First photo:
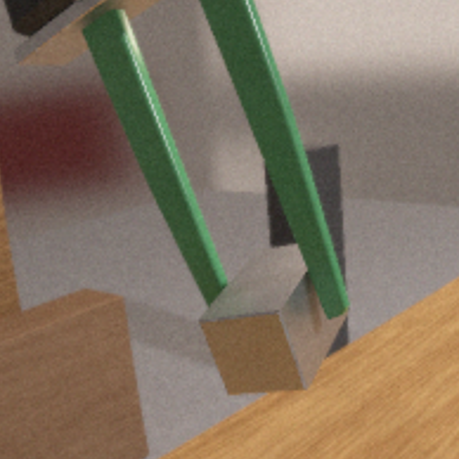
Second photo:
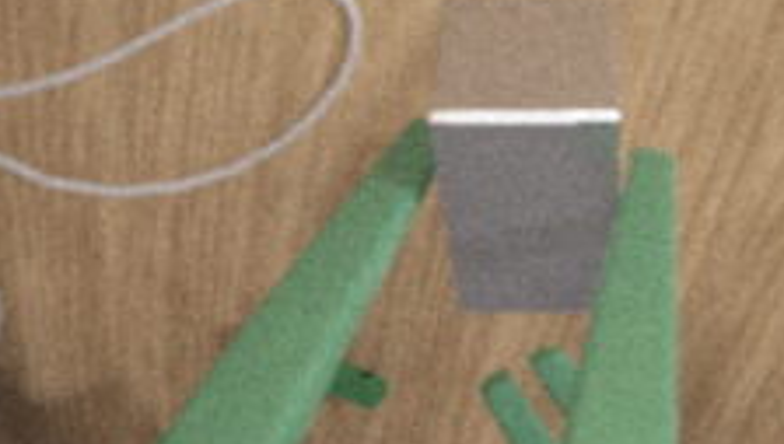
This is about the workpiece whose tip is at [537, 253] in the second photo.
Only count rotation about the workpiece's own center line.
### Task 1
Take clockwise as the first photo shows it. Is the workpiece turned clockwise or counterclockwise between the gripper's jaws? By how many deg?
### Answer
12° clockwise
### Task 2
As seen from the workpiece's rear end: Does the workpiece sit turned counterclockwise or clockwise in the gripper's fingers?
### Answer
Counterclockwise
